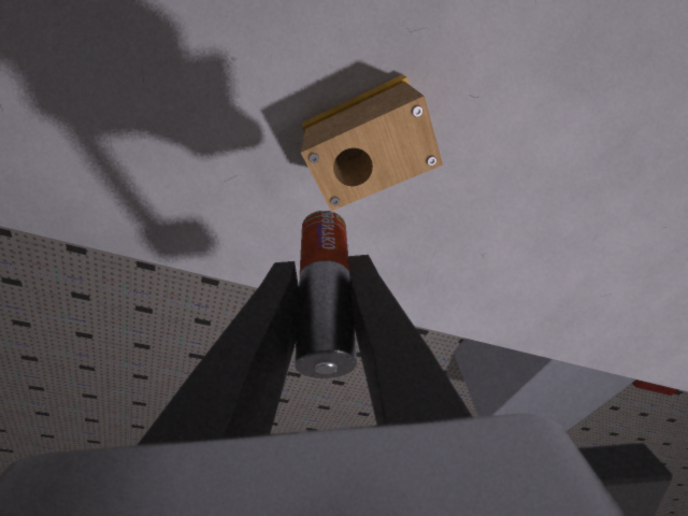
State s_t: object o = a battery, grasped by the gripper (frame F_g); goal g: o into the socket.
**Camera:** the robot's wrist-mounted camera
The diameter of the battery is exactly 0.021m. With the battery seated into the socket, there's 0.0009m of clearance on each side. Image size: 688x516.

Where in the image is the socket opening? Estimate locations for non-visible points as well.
(353, 167)
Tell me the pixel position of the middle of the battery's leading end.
(324, 227)
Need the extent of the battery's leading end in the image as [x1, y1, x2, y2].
[302, 209, 345, 242]
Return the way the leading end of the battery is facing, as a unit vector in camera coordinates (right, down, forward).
[-0.05, -0.73, 0.68]
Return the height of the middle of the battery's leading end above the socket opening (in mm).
47.7 mm
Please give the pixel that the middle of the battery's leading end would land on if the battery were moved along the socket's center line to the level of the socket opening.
(324, 187)
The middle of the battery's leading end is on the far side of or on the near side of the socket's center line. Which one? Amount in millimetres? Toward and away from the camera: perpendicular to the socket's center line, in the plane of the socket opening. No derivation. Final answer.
far side, 10.6 mm
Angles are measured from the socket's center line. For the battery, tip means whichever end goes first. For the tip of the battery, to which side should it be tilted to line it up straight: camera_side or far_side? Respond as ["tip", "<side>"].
["tip", "far_side"]
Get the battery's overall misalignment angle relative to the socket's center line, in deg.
12.3°
